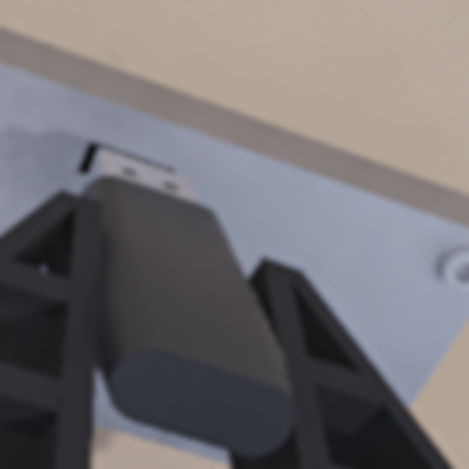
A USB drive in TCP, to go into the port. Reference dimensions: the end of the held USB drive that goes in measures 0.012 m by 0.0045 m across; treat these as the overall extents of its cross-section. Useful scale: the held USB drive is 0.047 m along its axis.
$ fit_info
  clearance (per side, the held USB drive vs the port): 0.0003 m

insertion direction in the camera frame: [0.00, -0.37, 0.93]
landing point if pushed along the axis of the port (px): [133, 148]
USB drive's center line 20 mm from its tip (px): [158, 249]
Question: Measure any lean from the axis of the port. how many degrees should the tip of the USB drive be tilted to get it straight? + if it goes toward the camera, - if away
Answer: +6°
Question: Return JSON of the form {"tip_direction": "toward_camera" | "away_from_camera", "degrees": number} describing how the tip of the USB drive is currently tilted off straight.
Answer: {"tip_direction": "away_from_camera", "degrees": 6}
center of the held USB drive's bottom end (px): [137, 178]
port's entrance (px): [126, 171]
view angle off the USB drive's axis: 22 degrees
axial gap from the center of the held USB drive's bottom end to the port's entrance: 8.4 mm
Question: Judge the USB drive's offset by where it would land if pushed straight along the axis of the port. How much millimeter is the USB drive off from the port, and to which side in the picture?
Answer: 1.3 mm to the right
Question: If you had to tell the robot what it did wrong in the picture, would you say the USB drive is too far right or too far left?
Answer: I'd say it's too far right.
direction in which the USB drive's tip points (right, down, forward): [-0.03, -0.27, 0.96]
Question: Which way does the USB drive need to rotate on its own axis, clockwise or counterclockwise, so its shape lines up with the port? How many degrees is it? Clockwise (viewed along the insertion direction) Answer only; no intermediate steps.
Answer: 0 degrees
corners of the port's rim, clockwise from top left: [89, 140], [176, 170], [162, 201], [76, 172]
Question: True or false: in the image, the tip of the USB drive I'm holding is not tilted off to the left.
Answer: False
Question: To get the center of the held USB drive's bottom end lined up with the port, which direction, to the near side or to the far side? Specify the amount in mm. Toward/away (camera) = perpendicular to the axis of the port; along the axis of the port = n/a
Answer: 3.2 mm to the far side
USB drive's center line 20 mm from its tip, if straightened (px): [151, 267]
